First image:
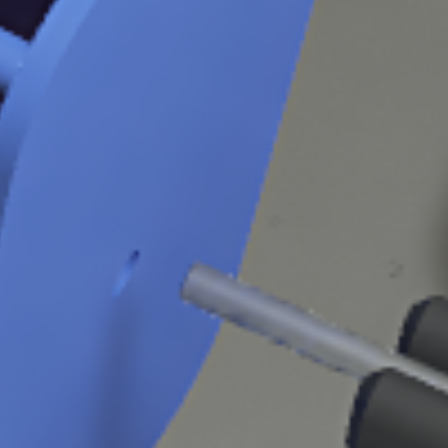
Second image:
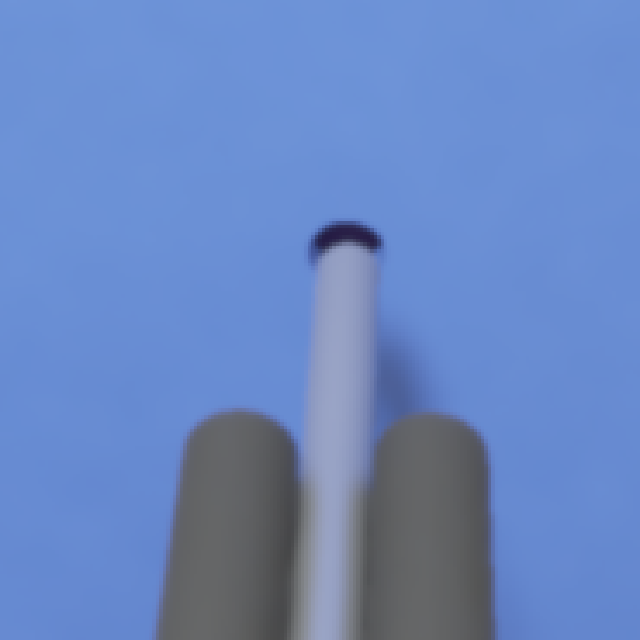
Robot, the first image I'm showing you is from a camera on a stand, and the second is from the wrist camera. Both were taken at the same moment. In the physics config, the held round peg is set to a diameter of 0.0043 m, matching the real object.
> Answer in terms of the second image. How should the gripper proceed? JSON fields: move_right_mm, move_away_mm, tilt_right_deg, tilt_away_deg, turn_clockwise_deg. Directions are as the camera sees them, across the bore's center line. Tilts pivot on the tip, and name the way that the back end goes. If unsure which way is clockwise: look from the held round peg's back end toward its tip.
{"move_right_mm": -0.2, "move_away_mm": 3.4, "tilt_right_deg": 0, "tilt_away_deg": 4, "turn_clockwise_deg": 0}
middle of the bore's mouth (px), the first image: (125, 274)
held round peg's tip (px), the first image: (187, 279)
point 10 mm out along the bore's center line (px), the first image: (212, 319)
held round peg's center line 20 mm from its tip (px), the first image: (367, 362)
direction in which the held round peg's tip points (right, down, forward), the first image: [-0.84, -0.39, 0.37]
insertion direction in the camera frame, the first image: [-0.84, -0.43, 0.32]
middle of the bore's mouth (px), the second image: (346, 253)
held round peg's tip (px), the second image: (348, 269)
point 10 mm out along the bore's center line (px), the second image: (342, 344)
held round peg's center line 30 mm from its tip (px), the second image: (331, 567)
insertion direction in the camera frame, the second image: [0.00, -0.41, 0.91]
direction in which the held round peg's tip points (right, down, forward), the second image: [0.00, -0.35, 0.94]
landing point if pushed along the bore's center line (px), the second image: (351, 213)
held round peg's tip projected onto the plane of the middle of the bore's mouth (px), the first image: (132, 251)
